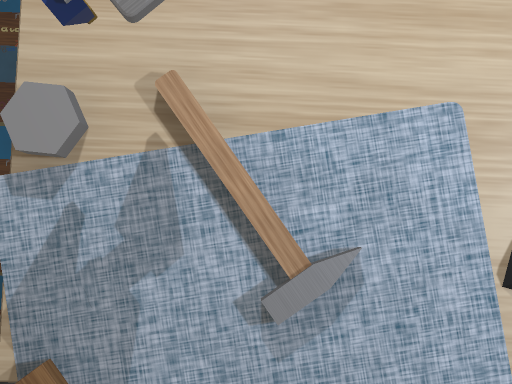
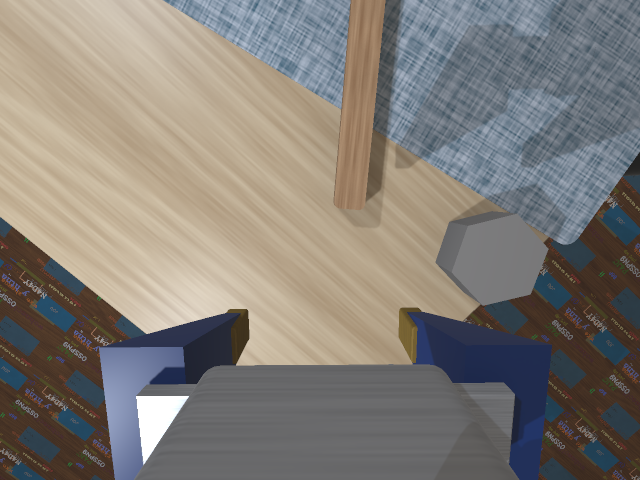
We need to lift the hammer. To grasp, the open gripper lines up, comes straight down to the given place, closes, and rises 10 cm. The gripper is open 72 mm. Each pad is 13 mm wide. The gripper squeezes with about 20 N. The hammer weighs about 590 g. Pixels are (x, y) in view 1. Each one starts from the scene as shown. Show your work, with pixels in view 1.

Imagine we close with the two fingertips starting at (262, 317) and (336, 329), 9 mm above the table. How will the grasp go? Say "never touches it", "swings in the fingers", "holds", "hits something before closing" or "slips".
Way in: clear.
The fingers overlap it by 19 mm from their tips.
They meet a corner or a slope.
That's too steep for friction to hold.
Answer: slips

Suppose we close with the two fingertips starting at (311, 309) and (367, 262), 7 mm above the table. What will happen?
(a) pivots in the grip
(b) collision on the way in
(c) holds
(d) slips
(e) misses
Way in: a finger hits the hammer at (305, 305).
Answer: b

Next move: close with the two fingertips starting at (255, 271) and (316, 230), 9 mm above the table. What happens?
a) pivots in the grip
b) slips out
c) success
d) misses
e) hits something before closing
Way in: clear.
The fingers overlap it by 12 mm from their tips.
Width at the pads: 24 mm
Once gripped, the pads press on it head-on.
Weight: about 590 g
Center of mass: (296, 271), 22 mm horizontally from the middle of where it's gripped
The pads can hold that.
Answer: c
